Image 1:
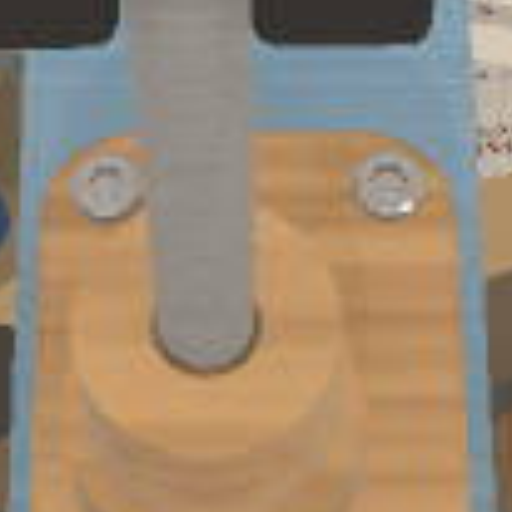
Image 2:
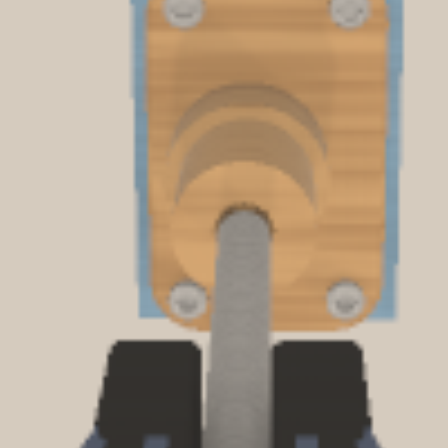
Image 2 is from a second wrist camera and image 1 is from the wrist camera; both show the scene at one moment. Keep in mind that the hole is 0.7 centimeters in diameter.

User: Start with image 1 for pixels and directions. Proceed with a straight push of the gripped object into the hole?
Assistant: Yes. It's lined up and straight, so slide it straight in.

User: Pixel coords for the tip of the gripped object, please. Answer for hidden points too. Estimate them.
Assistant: [205, 323]

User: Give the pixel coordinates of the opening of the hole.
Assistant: [206, 323]

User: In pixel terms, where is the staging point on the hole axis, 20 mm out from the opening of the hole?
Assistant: [198, 215]

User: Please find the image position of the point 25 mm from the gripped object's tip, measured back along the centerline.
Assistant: [198, 185]

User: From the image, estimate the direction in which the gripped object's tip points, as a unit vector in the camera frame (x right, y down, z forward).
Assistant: [0.02, 0.48, 0.88]

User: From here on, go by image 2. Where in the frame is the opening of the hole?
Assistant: [244, 231]

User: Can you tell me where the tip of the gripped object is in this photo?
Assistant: [244, 234]

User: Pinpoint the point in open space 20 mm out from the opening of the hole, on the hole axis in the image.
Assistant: [240, 290]

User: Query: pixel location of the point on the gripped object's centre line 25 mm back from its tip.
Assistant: [241, 310]

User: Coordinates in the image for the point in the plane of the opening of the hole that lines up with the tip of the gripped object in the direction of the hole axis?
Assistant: [244, 232]

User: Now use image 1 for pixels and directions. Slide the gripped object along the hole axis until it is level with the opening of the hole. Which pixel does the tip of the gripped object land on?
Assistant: [206, 326]
